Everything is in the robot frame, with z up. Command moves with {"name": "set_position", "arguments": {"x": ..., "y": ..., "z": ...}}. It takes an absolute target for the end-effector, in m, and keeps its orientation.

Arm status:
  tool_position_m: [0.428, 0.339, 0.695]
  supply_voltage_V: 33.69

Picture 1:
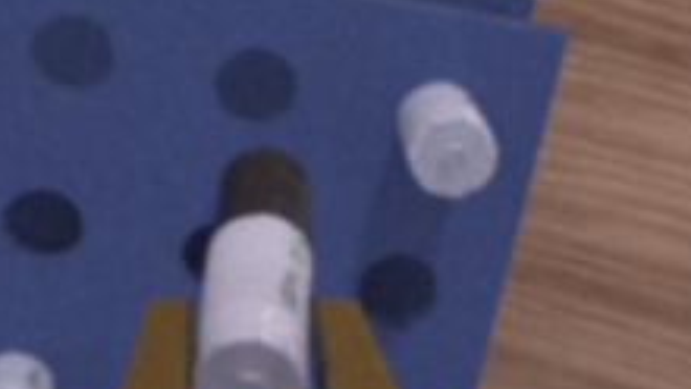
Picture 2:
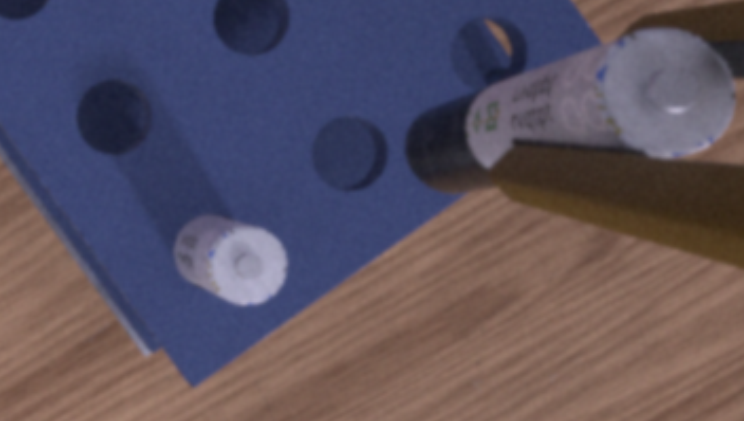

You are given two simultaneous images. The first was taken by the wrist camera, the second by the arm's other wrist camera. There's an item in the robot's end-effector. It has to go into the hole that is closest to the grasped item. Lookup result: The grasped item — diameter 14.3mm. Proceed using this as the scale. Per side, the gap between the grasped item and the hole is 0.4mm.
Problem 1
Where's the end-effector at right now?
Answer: [0.428, 0.339, 0.695]

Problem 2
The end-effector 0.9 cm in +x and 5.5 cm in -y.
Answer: {"name": "set_position", "arguments": {"x": 0.437, "y": 0.284, "z": 0.695}}
